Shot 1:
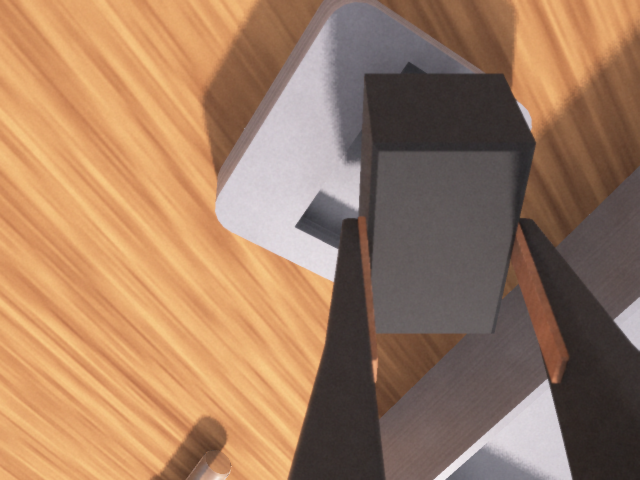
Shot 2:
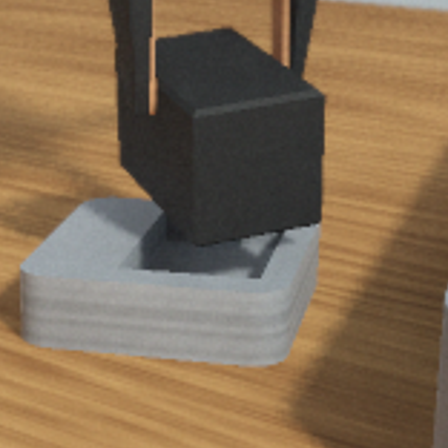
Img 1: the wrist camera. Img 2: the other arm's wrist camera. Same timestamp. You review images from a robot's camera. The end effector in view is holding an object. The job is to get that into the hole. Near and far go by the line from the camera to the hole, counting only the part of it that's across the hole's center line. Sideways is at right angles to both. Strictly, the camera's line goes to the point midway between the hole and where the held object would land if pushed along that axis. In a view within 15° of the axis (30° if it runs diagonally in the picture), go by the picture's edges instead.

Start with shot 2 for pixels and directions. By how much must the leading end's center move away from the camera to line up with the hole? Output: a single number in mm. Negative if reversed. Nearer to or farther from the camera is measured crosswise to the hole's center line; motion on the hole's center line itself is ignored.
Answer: -6.3

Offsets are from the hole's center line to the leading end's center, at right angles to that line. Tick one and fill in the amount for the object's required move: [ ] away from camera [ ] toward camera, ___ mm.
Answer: Toward camera, 6.3 mm

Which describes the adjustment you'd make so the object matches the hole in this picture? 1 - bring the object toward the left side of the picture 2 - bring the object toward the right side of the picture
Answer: 1

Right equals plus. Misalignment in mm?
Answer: 0.9 mm

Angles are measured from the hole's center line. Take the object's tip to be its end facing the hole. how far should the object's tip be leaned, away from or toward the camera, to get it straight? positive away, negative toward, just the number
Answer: -9°

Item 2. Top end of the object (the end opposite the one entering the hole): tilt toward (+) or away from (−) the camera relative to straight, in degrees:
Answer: 9°

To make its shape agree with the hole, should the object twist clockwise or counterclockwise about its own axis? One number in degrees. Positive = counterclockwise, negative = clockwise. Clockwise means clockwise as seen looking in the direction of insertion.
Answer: -33

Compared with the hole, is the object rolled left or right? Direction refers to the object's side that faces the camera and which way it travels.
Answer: Right

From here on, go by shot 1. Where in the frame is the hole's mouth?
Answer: [398, 177]

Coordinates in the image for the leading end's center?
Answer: [422, 168]

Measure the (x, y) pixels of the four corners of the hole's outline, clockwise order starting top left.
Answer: [408, 61], [508, 126], [390, 276], [294, 227]

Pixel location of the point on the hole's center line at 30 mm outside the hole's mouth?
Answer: [429, 249]

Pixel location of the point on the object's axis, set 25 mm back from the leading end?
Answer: [439, 244]

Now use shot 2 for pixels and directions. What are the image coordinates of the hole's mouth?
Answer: [209, 240]

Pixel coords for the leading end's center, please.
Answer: [215, 195]

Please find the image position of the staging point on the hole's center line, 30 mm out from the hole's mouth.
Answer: [213, 88]

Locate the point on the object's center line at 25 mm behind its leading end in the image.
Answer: [214, 75]

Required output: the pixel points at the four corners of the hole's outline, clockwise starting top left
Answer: [167, 207], [293, 215], [260, 278], [117, 268]

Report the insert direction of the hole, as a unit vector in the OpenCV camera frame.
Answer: [0.01, 0.94, 0.34]

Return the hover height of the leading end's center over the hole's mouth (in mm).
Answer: 7.3 mm

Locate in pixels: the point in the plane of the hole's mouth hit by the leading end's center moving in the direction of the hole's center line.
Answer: [214, 231]

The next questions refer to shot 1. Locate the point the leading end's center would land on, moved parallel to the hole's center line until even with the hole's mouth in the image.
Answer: [415, 153]

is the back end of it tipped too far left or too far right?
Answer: left

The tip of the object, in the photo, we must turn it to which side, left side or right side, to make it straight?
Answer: left
